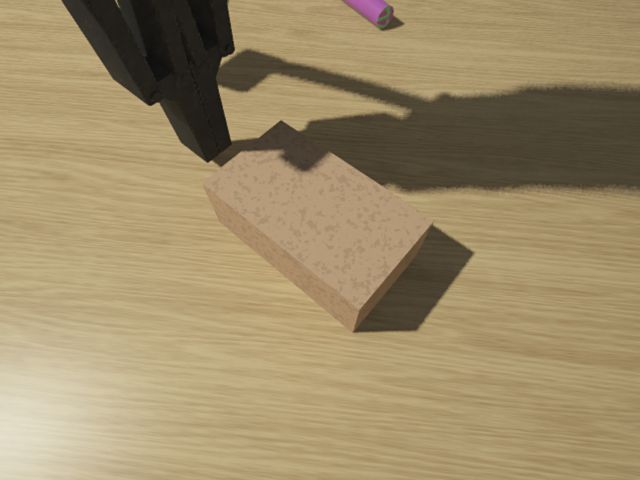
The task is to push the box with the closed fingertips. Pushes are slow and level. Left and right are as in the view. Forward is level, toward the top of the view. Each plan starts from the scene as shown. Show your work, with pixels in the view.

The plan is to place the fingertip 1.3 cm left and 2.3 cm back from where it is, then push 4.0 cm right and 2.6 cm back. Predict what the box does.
Center of mass: [315, 221]
Path: [175, 176] to [245, 217]
Looking along the push, its line passes 1.6 cm right of the center of mass.
Pushing on the right turns it counterclockwise.
Answer: It slides, and turns counterclockwise by about 5° (seen from above).

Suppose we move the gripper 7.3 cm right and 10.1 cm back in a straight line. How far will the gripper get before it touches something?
Path of the gripper's tip: [206, 143] to [341, 319]
Height above the table: 1.5 cm to 1.5 cm
After 2.5 cm, a finger hits the box at [220, 169].
Answer: About 2.5 cm

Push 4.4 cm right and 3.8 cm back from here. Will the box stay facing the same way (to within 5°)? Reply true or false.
Center of mass: [315, 221]
Path: [206, 143] to [281, 199]
The line of the push goes through the center of mass.
That leaves almost no lever to turn it.
Answer: true
